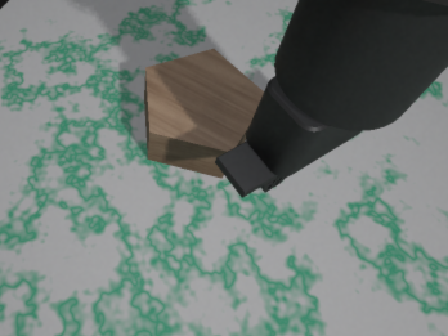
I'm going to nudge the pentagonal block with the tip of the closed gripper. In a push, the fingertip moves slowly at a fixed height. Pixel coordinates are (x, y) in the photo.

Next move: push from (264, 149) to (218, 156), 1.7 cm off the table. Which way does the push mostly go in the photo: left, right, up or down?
left

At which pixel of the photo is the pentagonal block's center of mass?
(198, 112)

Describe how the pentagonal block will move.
It slides, and turns clockwise by about 20° (seen from above).
